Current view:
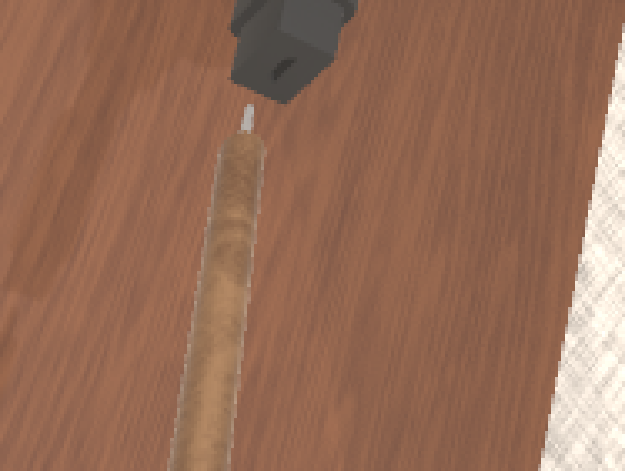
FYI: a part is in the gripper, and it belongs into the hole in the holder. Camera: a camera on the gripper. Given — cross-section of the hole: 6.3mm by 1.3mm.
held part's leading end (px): (247, 112)
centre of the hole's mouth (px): (281, 68)
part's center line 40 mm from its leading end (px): (208, 399)
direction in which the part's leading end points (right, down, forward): [-0.04, -0.76, 0.65]
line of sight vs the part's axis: 49°
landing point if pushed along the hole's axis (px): (251, 93)
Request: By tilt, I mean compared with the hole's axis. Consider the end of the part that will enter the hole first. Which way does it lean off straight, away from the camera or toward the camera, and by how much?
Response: Away from the camera, 7°
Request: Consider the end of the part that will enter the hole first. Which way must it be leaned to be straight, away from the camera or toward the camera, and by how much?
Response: Toward the camera, 7°
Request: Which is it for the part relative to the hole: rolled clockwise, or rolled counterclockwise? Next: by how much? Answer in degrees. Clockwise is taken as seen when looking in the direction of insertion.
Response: Hard to tell from this view: somewhere between 4° clockwise and 24° counterclockwise. I'd look again from closer, or from another side.
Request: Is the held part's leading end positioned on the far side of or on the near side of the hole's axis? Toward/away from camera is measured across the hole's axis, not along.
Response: far side
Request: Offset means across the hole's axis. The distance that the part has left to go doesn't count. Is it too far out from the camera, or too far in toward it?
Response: Too far out from the camera, 7 mm.
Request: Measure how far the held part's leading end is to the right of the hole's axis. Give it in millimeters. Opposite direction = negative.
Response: -3
